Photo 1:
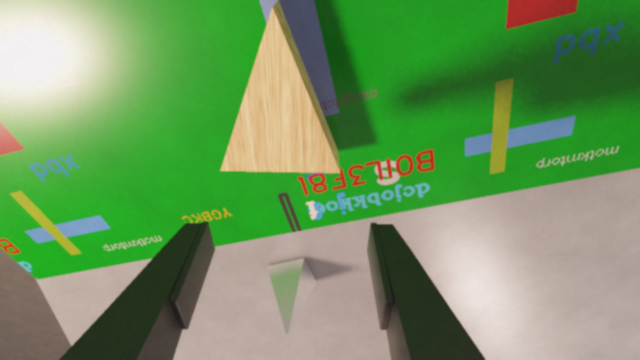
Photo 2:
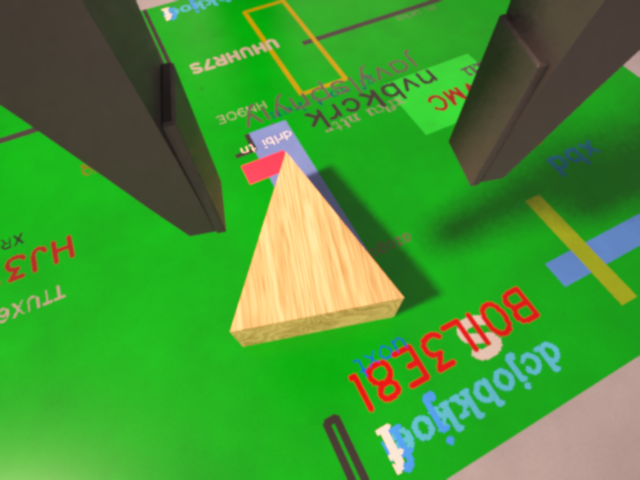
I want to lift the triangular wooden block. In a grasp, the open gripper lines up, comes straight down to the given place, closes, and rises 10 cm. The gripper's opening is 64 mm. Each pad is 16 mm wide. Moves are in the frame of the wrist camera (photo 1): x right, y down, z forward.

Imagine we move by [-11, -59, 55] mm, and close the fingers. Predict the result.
It's held firmly, and lifts cleanly.
